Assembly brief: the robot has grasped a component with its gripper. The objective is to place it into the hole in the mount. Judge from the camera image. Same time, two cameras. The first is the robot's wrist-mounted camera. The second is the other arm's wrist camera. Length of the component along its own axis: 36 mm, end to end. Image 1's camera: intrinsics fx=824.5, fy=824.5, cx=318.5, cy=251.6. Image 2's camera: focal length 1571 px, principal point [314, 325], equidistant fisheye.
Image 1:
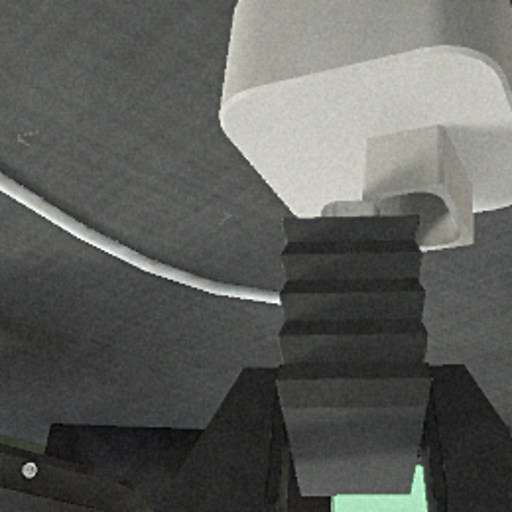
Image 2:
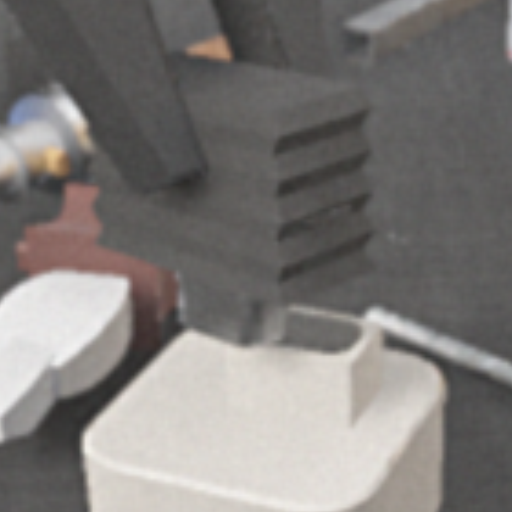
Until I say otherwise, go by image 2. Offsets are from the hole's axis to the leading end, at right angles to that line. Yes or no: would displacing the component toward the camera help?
No
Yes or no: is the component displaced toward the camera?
Yes
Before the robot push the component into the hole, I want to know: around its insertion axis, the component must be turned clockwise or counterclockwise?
Counterclockwise
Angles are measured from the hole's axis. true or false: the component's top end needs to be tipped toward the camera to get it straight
true
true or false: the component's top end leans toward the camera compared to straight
false
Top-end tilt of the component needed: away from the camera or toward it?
The top end needs tilting 5° toward the camera.
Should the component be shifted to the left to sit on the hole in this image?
No
